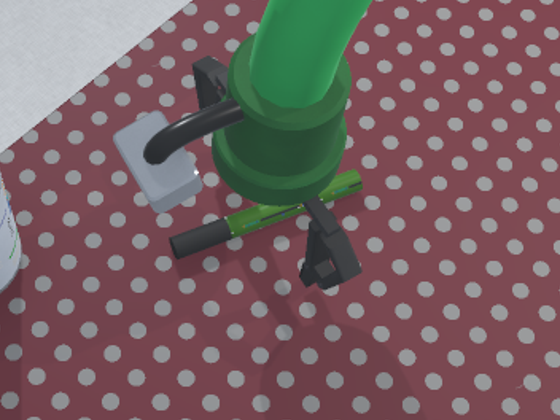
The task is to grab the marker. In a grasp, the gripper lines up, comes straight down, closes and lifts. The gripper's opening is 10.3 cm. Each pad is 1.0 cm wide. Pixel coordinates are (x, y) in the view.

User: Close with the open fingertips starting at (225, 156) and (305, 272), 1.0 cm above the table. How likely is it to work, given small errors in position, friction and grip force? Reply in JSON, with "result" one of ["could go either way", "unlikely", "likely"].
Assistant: {"result": "could go either way"}
